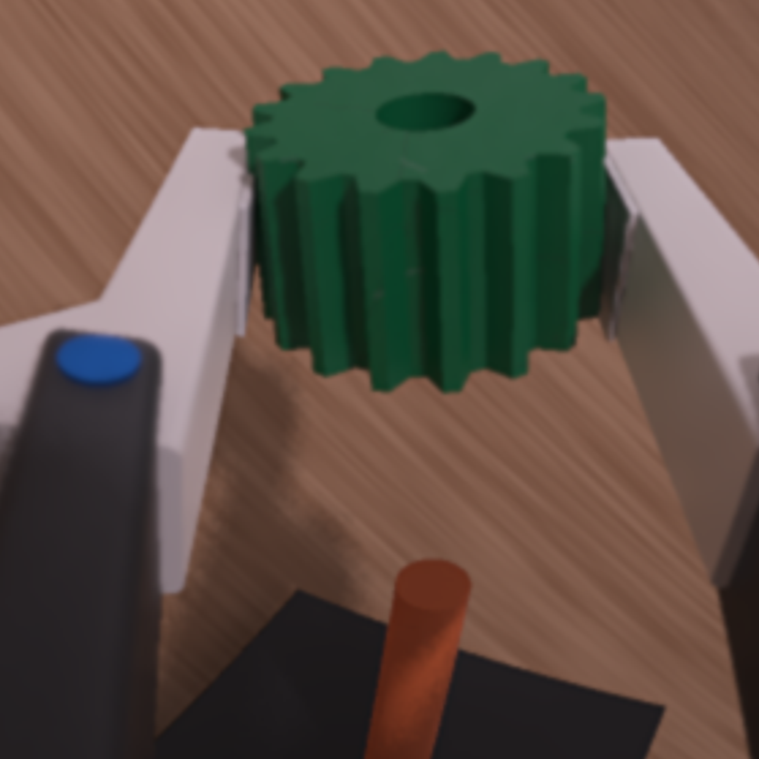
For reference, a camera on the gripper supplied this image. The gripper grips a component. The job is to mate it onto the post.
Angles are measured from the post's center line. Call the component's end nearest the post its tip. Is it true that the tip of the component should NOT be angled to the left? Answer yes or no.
no

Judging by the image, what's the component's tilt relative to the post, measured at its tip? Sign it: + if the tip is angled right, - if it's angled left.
7°

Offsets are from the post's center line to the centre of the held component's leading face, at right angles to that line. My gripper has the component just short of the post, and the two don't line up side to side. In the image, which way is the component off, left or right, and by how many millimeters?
Left, 4.1 mm

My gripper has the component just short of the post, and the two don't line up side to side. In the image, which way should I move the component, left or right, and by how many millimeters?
Right, 4.1 mm

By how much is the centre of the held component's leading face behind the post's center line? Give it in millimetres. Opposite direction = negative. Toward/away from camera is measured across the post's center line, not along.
0.4

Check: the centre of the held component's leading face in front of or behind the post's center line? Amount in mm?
Behind, 0.4 mm
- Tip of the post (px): x=433, y=583
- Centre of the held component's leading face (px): x=433, y=293
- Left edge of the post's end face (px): x=395, y=579
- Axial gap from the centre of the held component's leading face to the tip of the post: 38.4 mm
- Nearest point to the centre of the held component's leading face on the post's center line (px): x=479, y=300
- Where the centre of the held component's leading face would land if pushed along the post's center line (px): x=395, y=577
